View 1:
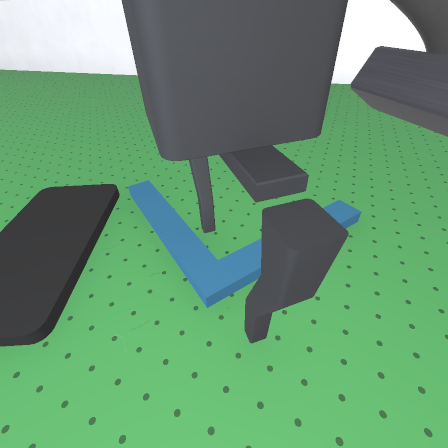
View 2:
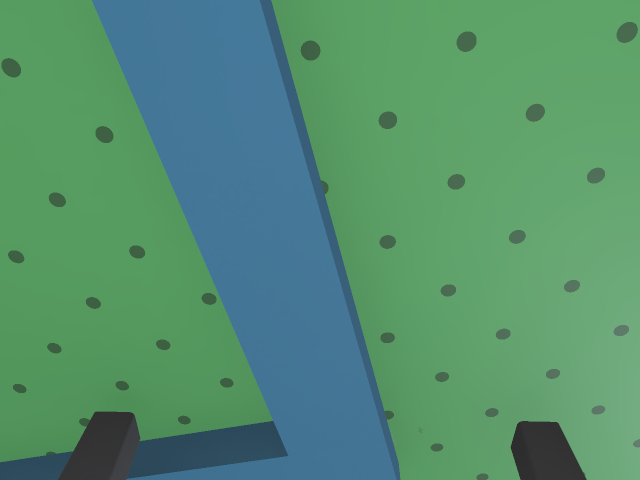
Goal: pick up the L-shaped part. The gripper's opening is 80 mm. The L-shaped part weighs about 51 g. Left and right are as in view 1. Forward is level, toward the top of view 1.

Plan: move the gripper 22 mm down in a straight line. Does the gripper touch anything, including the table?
Yes.
